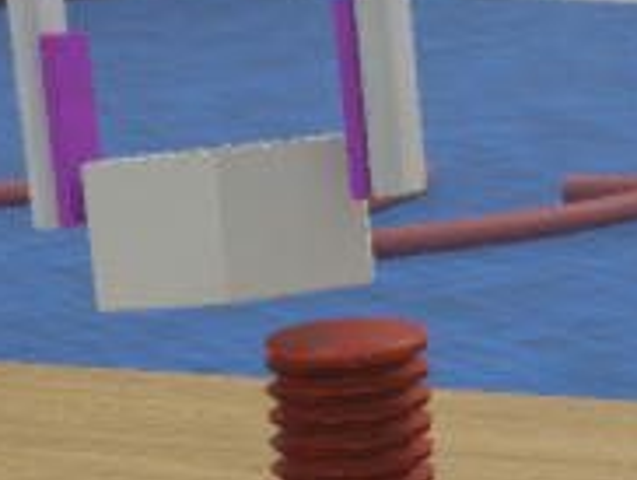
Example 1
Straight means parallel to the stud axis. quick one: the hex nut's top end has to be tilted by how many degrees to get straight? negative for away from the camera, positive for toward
+7°

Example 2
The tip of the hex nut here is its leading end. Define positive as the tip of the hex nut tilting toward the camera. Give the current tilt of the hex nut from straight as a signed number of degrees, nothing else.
7

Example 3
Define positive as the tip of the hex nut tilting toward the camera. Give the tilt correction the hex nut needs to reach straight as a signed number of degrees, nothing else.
-7

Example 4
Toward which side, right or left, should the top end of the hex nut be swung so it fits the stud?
right

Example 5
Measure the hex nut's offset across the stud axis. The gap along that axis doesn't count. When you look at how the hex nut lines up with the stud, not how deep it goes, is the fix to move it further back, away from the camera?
No

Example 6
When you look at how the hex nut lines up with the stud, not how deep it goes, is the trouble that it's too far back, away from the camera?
Yes

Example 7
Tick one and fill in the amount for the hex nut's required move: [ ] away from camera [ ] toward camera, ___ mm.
Toward camera, 7.7 mm

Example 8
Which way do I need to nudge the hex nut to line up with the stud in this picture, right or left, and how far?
Right, 12.3 mm

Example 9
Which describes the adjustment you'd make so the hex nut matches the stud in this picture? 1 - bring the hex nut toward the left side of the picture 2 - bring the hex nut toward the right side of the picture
2

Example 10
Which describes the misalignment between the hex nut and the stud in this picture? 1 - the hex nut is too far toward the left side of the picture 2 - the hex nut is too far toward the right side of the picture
1
